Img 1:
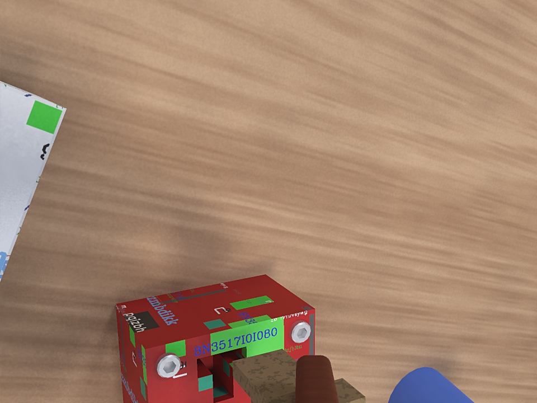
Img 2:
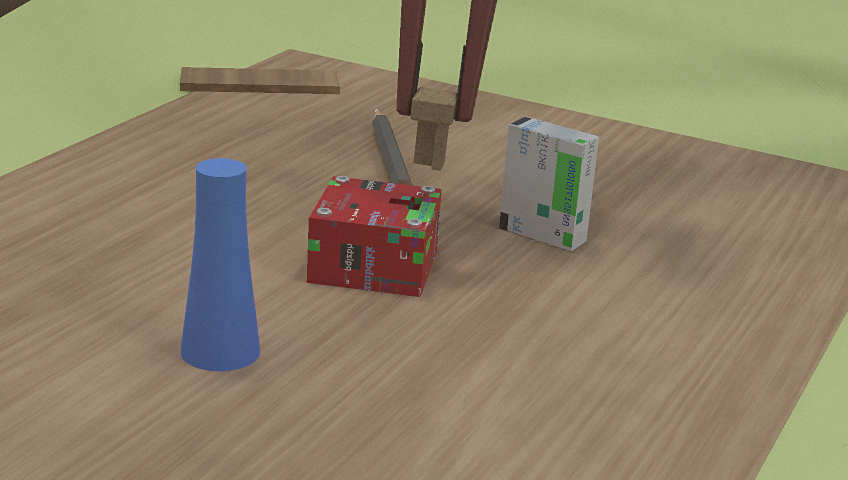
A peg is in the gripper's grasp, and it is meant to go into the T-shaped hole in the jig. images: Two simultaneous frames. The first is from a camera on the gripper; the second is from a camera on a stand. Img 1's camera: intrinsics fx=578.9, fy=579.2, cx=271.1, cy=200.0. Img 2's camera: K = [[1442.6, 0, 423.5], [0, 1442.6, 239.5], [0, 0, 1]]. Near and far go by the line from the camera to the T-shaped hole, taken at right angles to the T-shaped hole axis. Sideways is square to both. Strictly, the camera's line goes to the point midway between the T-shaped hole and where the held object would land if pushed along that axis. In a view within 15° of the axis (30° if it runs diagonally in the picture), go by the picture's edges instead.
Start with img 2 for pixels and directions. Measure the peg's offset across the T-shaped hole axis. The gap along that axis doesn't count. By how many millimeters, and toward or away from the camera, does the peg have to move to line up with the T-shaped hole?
2 mm away from the camera.
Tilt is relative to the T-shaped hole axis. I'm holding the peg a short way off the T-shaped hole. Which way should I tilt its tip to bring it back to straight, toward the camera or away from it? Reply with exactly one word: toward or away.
away
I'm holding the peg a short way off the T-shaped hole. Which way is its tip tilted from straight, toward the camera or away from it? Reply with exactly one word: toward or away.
toward
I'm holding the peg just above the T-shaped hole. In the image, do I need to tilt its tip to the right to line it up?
Yes
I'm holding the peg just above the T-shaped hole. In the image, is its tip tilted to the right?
No
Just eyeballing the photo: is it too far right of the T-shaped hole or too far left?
It's too far right.
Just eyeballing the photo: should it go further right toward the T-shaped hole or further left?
It should go further left.
